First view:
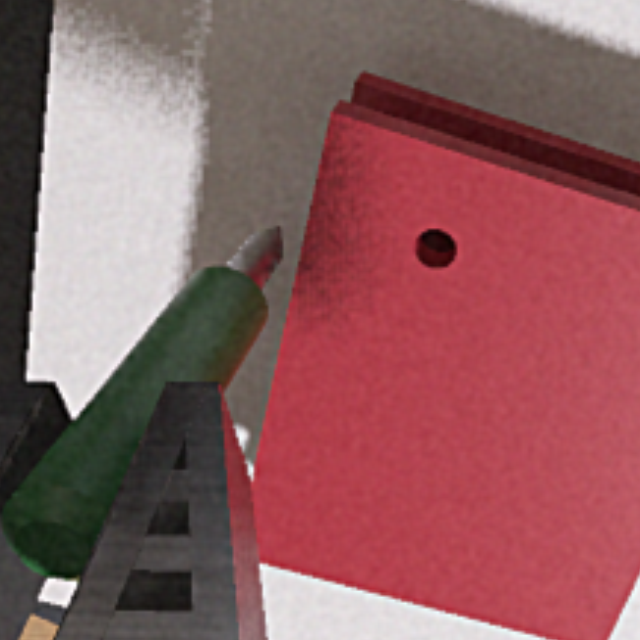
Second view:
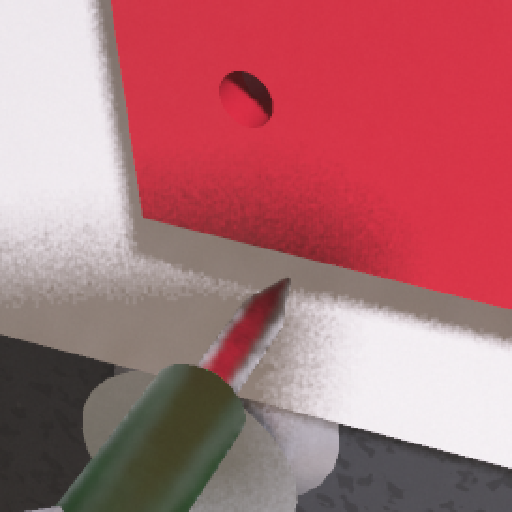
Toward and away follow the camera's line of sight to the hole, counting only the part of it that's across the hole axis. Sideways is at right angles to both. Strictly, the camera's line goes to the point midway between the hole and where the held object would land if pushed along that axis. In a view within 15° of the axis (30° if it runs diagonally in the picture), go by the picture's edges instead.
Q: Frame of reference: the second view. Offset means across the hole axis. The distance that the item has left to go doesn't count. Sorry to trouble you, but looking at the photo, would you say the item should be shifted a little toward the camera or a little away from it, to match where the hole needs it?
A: toward
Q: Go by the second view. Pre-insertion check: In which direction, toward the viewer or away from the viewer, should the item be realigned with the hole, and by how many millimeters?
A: Toward the viewer, 15 mm
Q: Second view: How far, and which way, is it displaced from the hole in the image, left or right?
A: 15 mm right
